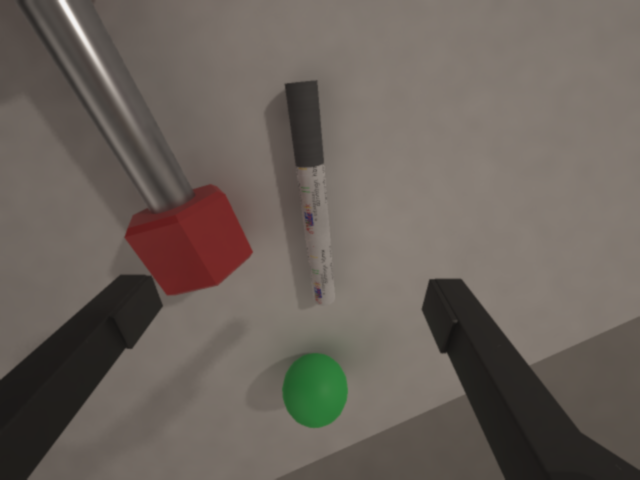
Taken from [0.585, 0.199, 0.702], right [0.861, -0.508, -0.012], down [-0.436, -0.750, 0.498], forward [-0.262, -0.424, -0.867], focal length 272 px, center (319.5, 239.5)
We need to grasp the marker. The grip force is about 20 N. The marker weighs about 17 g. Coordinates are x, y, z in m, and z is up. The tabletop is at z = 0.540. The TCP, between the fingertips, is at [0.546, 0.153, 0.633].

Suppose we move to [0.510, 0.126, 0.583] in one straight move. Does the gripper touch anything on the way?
Yes
